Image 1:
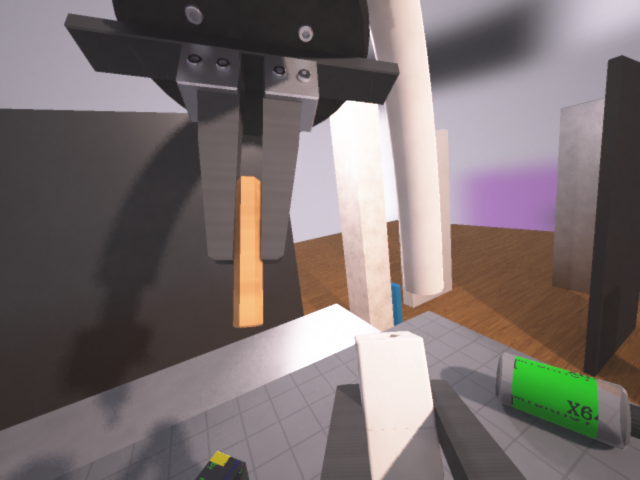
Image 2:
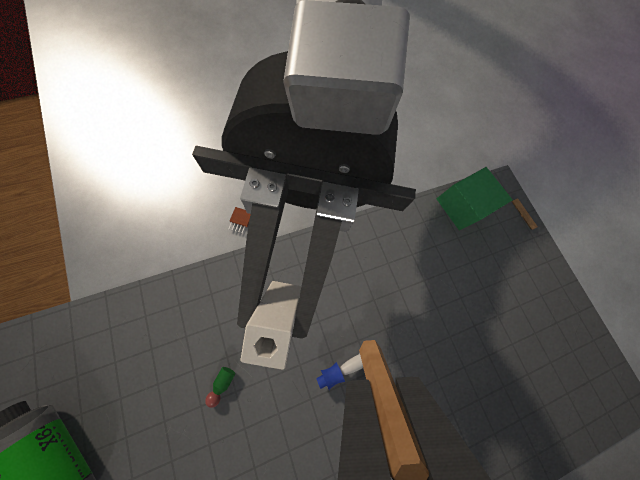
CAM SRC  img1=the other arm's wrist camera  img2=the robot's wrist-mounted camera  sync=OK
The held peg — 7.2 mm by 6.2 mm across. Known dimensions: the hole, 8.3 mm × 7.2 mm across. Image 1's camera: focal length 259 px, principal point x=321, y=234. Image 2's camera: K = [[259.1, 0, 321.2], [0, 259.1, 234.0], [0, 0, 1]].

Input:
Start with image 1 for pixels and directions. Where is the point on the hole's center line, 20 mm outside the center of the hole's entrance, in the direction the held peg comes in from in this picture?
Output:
x=375, y=262
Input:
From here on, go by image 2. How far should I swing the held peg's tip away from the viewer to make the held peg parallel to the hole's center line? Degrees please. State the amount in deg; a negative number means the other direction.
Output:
0
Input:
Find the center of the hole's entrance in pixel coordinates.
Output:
x=265, y=347
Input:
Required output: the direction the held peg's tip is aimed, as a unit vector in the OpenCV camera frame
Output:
[0.00, -0.14, 0.99]
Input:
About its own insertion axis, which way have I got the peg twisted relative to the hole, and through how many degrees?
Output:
Counterclockwise, through 16 degrees.
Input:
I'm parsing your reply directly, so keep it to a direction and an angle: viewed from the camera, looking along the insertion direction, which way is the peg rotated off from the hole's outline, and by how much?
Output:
counterclockwise 16°
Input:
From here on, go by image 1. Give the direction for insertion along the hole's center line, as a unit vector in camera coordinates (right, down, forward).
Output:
[0.07, 0.96, -0.26]
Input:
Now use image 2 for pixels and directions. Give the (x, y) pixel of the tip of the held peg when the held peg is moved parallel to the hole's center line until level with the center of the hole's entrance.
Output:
x=366, y=339
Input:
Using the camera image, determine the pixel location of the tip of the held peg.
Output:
x=369, y=348
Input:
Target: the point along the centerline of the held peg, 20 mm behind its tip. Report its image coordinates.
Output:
x=384, y=394
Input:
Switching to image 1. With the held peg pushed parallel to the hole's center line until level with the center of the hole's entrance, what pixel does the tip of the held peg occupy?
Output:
x=248, y=349
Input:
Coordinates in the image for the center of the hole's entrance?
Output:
x=384, y=335
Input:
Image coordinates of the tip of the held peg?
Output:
x=248, y=326
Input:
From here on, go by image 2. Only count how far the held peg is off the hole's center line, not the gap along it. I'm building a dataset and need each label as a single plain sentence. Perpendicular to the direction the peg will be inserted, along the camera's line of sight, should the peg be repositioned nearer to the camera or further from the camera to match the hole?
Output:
It should be repositioned further from the camera.
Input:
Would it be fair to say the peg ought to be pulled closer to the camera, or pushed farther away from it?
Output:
pushed
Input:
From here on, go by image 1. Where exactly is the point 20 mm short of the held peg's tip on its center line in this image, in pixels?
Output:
x=248, y=247
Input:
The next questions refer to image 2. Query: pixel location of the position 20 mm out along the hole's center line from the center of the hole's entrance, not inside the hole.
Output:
x=250, y=389
